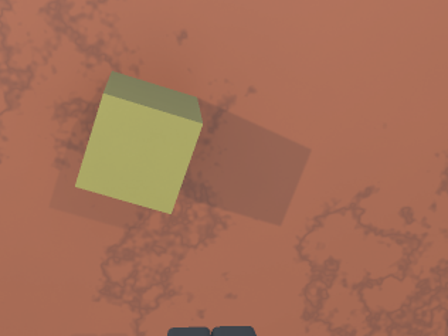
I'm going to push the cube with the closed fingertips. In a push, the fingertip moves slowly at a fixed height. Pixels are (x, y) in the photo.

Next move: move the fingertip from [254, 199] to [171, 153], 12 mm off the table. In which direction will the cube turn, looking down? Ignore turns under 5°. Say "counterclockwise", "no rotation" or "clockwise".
no rotation
